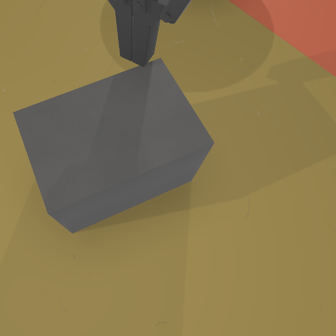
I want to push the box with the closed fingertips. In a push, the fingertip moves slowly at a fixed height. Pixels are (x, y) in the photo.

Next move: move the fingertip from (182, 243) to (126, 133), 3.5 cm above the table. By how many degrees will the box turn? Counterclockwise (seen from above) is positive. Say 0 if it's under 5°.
34

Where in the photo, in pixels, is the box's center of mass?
(113, 151)

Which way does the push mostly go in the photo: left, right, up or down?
up
